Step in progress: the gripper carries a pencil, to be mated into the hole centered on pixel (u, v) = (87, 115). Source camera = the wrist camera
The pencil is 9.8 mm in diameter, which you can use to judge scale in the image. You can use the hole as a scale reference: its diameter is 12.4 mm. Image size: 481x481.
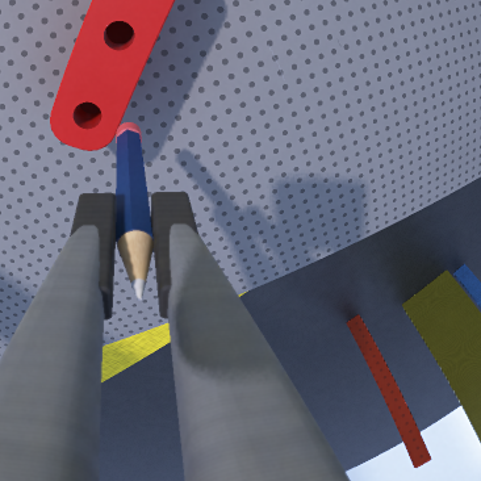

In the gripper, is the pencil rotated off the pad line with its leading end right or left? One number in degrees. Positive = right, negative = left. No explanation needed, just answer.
-1.6
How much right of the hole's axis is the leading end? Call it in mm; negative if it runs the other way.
17.9
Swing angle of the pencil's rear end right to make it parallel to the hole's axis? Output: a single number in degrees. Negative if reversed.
-0.7
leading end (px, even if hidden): (128, 132)
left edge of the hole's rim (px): (73, 114)
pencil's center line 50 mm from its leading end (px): (132, 196)
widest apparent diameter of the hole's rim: 29 px
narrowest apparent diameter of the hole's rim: 27 px
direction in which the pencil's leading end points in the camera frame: [-0.09, -0.58, 0.81]
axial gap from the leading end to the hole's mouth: 13.4 mm
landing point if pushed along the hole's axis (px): (128, 122)
